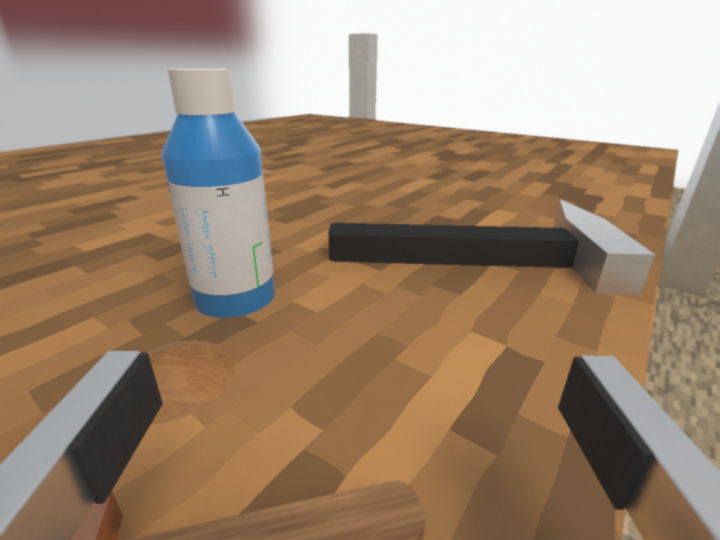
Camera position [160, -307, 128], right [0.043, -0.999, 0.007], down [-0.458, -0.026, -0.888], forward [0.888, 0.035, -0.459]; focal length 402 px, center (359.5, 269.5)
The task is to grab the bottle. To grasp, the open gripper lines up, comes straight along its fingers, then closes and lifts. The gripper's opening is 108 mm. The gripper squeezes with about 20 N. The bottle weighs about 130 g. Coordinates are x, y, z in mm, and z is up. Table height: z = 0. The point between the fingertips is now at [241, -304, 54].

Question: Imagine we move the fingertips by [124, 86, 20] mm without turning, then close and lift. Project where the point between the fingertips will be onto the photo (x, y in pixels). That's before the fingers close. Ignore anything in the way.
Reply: [207, 178]

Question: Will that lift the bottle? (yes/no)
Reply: yes

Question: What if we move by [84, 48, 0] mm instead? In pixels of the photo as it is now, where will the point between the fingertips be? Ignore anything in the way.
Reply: [262, 247]

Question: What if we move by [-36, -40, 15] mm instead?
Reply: [593, 474]

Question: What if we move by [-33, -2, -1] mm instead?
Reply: [365, 503]

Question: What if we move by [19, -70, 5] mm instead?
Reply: [600, 331]

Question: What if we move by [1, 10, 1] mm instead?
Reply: [323, 375]

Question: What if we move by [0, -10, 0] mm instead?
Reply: [399, 381]
